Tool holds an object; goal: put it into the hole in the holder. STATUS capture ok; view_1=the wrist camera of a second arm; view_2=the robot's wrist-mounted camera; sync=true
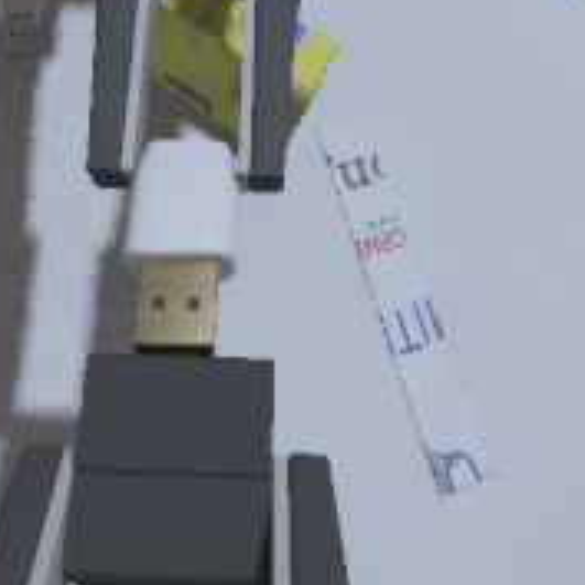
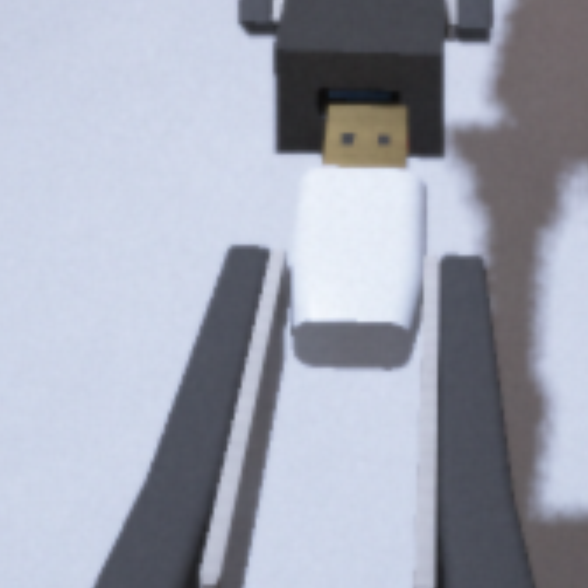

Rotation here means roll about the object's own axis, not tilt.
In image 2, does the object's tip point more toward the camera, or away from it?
Away
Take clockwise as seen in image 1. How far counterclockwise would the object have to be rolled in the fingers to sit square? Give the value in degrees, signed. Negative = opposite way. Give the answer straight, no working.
-0.2
